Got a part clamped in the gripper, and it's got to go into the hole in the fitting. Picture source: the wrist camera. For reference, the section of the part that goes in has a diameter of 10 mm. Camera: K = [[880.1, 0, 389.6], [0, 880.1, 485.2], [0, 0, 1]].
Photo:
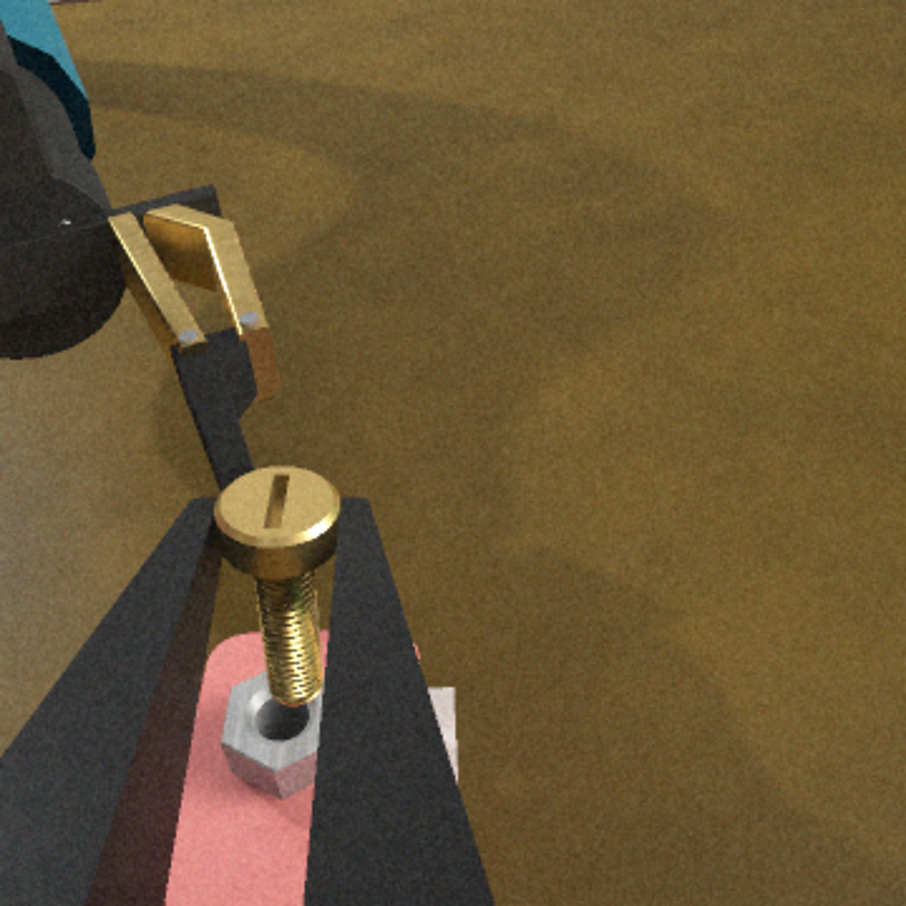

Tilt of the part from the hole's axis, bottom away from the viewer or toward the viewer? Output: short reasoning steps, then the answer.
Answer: If it were straight, the part would be seen about 37° from end-on
It's seen about 39° from end-on
Its tail end leans 39 - 37 = 2° away from the viewer, so its bottom points toward the viewer
Answer: Toward

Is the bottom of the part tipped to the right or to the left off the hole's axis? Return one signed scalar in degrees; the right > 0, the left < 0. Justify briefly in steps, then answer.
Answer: Bottom at (295, 684)
30 mm back along its center line: (283, 563)
If it were straight, that would be at (269, 573)
The difference has a component of 16.4 px to the right
At about 6.36 px/mm, that's 16.4 / 6.36 = 2.6 mm
Its tail end leans asin(2.6 / 30) = 5° that way, so its bottom points to the left
Answer: -5

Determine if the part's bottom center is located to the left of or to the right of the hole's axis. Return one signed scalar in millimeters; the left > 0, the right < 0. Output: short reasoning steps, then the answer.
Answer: Bottom at (295, 684), hole at (281, 712)
Gap along the axis ≈ 11.9 mm
Pushed straight in, it lands at (304, 721)
Its miss has a component of 20.6 px to the right
Scale that way ≈ 5.32 px/mm
Offset = 20.6 / 5.32 = 3.9 mm
Answer: -3.9

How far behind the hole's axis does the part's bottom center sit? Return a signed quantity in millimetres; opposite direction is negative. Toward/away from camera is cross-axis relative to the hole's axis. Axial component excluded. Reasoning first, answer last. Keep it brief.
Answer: Bottom at (295, 684), hole at (281, 712)
Gap along the axis ≈ 11.9 mm
Pushed straight in, it lands at (304, 721)
Its miss has a component of 16.1 px toward the viewer
Scale that way ≈ 4.41 px/mm
Offset = 16.1 / 4.41 = 3.7 mm
Answer: -3.7

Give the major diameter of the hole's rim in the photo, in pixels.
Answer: 56

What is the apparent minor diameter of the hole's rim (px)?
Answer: 45

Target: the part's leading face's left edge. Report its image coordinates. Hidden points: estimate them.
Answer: (269, 691)

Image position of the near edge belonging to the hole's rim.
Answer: (286, 734)

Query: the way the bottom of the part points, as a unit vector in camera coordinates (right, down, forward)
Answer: [0.00, 0.79, 0.62]
